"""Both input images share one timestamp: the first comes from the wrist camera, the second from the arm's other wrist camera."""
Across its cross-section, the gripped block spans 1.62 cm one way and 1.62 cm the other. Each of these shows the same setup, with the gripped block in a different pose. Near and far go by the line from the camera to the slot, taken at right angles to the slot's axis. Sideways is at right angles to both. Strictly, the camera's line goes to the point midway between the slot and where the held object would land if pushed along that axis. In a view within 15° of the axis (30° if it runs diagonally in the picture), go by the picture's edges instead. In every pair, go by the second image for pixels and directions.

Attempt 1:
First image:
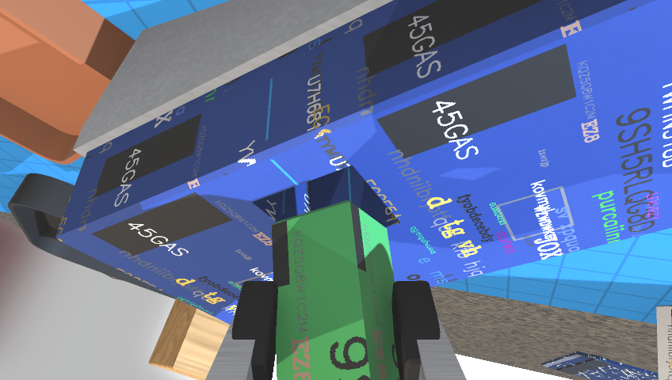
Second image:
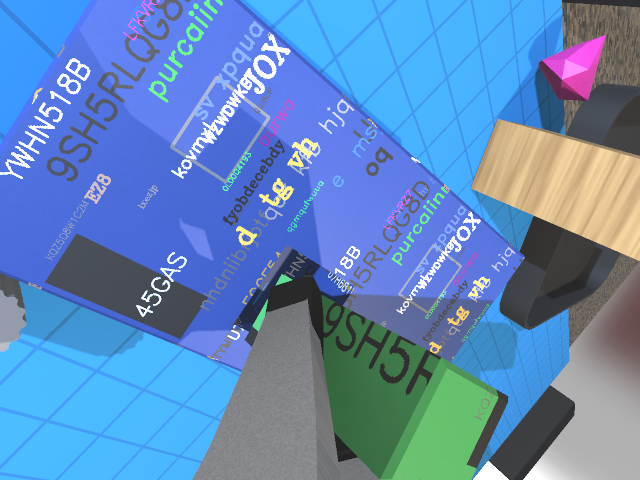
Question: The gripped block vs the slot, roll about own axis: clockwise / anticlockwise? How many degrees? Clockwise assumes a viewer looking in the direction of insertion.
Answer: 0 degrees

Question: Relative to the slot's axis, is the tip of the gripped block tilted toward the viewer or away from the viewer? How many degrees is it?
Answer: away, 3 degrees

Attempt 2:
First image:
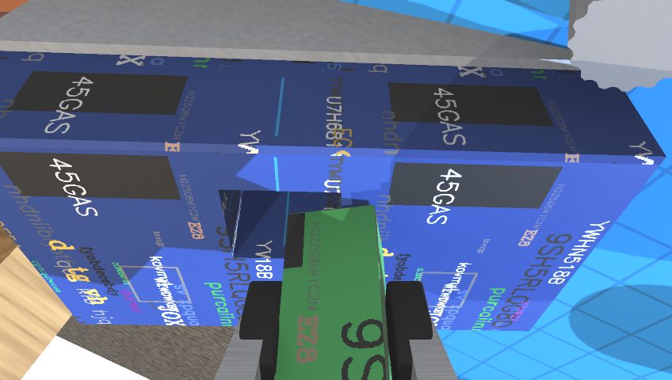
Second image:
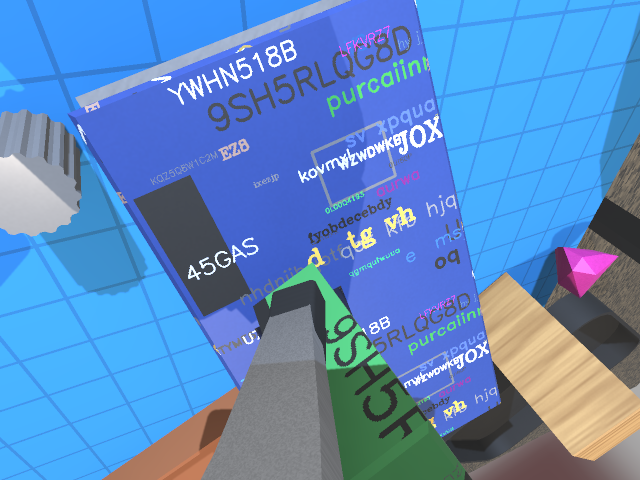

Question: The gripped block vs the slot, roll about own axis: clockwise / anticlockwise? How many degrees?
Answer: anticlockwise, 12 degrees

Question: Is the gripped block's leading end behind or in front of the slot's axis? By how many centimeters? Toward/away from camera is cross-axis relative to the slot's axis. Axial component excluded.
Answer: in front, 1.08 cm

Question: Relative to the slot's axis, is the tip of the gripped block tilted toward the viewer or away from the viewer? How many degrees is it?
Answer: 0 degrees

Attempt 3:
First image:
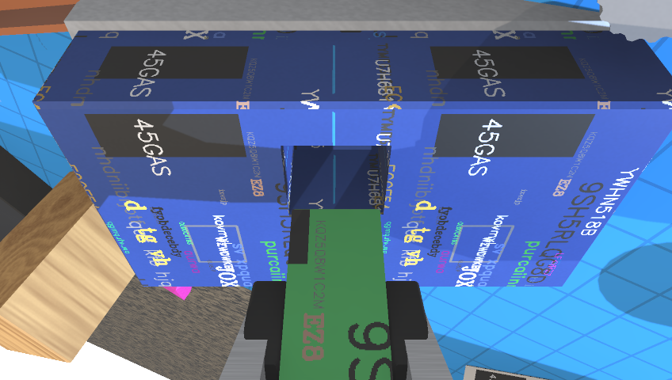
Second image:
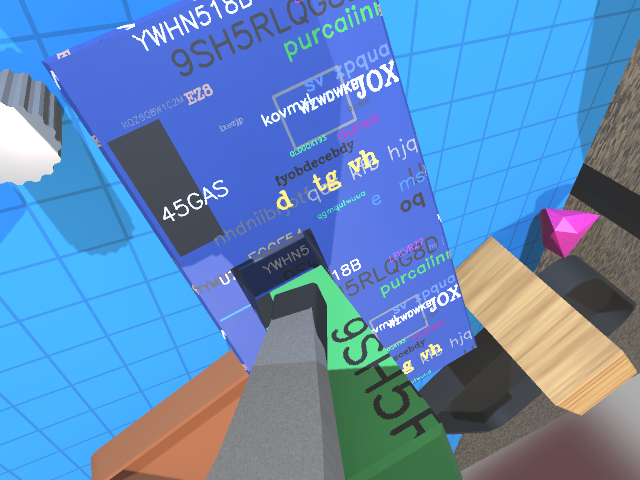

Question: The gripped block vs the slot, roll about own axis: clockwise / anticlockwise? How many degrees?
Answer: 0 degrees

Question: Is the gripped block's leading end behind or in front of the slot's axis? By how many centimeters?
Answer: 0.00 cm

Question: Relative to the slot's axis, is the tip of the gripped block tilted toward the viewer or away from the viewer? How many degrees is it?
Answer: 0 degrees

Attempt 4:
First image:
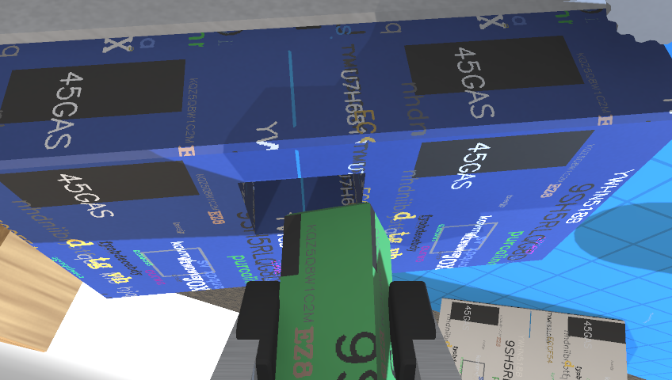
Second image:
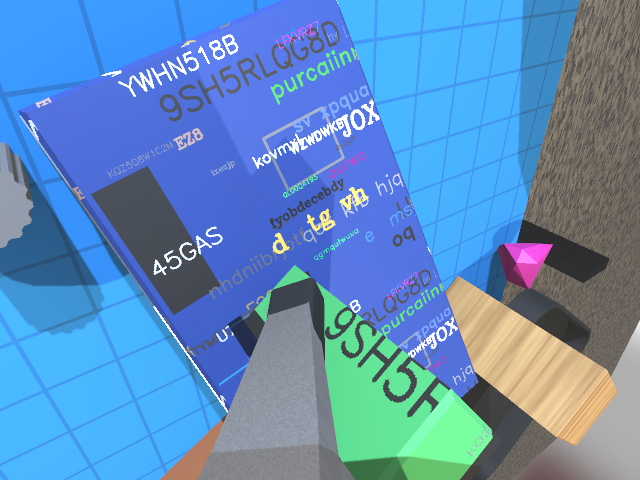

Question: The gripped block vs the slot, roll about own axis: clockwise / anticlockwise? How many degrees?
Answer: anticlockwise, 18 degrees

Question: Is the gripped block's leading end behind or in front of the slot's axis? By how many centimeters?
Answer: in front, 0.54 cm

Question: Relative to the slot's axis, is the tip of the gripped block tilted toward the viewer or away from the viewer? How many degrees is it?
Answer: toward, 5 degrees

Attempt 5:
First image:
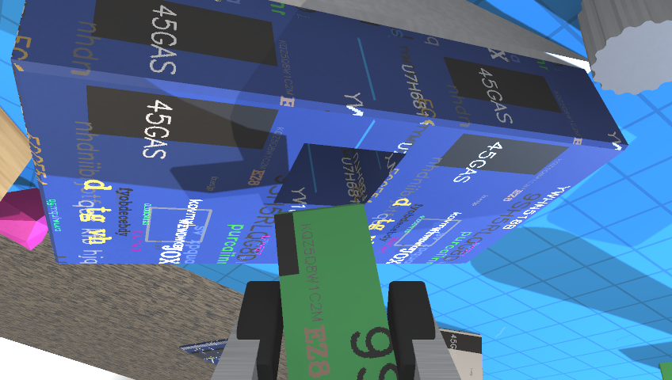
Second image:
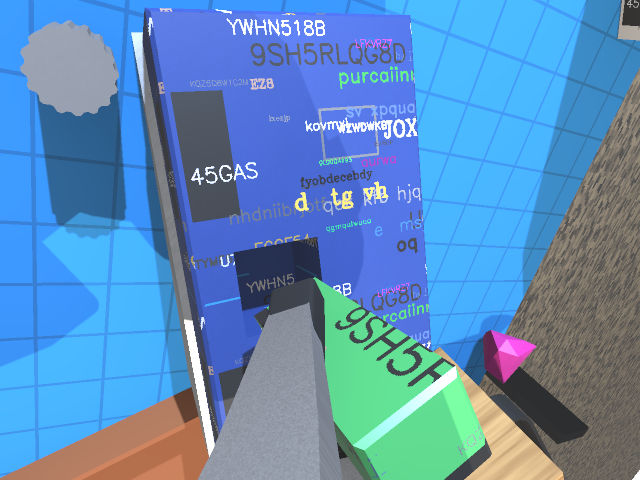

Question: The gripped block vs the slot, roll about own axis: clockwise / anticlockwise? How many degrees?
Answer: anticlockwise, 21 degrees

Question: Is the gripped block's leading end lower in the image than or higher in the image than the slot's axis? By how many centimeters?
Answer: lower, 0.61 cm

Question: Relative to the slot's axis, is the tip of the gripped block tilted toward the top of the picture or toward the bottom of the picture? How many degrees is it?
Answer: up, 2 degrees
